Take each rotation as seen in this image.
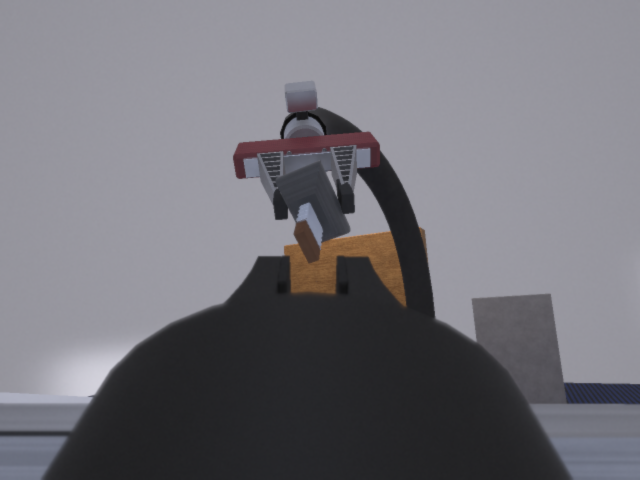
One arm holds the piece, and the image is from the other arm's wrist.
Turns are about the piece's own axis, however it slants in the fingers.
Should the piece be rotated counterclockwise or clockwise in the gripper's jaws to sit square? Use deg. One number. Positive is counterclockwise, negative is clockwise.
-20
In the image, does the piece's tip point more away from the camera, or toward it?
Toward
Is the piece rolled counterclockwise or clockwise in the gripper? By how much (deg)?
20 degrees counterclockwise
